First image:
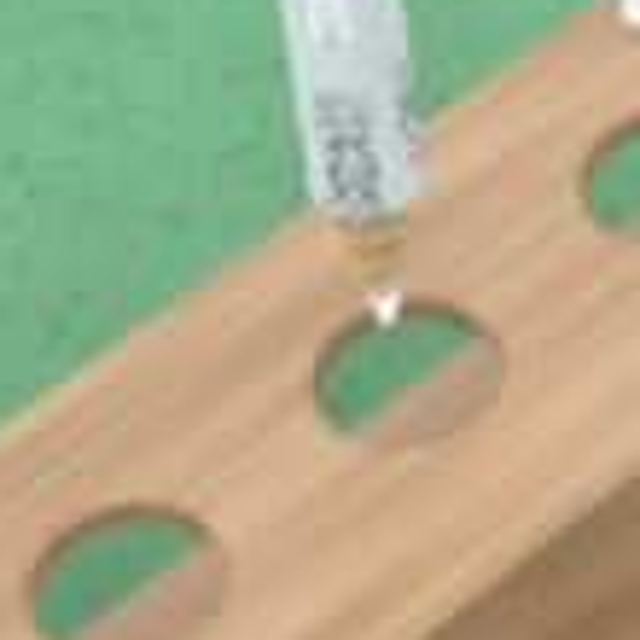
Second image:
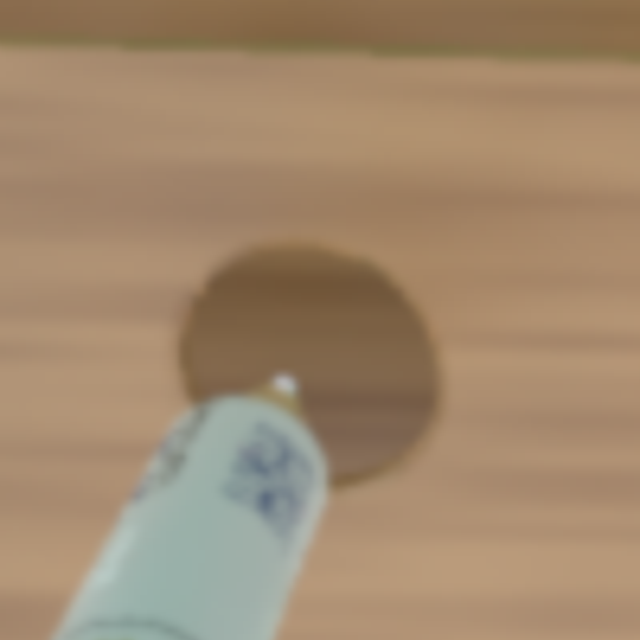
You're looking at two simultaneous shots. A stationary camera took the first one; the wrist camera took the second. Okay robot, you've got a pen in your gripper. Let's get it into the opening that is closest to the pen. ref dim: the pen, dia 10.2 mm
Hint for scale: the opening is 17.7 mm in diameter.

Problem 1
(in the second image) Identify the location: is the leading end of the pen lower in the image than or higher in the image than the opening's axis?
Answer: Higher
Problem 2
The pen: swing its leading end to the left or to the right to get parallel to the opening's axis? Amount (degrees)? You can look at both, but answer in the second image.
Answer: Right, 4.5°
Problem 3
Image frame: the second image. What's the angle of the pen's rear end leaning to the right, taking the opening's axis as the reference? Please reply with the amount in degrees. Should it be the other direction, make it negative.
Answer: 4.5
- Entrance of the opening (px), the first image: [405, 369]
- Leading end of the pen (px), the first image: [387, 321]
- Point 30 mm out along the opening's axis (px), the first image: [356, 162]
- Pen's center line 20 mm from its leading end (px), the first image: [366, 172]
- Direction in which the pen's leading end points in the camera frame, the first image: [-0.03, 0.69, 0.72]
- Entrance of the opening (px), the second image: [307, 372]
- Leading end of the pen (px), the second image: [284, 385]
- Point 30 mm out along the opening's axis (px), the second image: [204, 521]
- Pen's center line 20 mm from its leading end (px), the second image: [240, 480]
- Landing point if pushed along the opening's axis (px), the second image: [304, 357]
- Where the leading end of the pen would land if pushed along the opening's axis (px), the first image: [397, 363]
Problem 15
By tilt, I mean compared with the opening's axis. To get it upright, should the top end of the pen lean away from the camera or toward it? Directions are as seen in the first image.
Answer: toward
